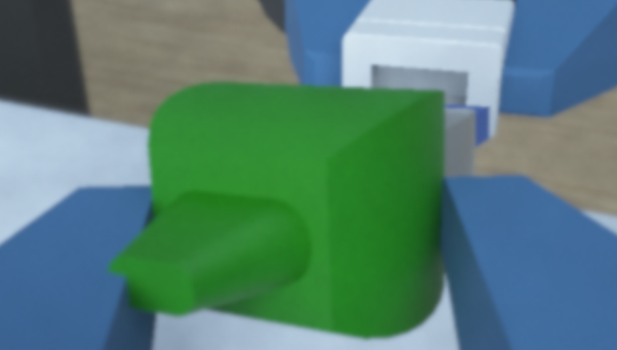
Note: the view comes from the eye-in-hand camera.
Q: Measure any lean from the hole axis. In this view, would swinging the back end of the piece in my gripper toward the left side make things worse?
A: Yes
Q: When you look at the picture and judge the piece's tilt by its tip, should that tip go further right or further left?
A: The tip should go further left.
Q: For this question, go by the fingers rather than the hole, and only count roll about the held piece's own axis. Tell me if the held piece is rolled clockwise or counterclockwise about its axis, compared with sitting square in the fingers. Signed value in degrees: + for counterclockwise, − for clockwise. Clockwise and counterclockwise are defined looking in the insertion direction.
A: 1.3
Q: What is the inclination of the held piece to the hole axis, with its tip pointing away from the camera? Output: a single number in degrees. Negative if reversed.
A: 5.4
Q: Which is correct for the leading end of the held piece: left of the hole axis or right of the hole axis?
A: right
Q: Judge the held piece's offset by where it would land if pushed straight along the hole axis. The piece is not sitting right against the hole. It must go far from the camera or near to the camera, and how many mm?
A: Far from the camera, by 2 mm.
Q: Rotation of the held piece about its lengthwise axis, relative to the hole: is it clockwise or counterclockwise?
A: counterclockwise
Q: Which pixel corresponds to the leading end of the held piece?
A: [446, 119]
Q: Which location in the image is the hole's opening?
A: [418, 87]
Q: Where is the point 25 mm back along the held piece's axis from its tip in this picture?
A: [368, 162]
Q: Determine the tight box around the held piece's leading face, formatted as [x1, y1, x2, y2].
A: [404, 102, 489, 136]
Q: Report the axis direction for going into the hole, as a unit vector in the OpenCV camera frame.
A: [0.29, -0.46, 0.84]
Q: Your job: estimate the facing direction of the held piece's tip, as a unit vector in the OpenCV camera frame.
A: [0.50, -0.27, 0.83]
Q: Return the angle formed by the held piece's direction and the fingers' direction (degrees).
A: 33.4
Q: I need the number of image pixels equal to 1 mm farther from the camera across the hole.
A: 6.4
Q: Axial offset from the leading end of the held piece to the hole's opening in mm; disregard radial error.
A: 11 mm
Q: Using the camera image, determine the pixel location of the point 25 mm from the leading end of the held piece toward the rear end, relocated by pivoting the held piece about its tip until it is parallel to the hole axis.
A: [415, 205]
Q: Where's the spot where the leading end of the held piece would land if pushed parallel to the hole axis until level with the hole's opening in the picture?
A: [456, 91]
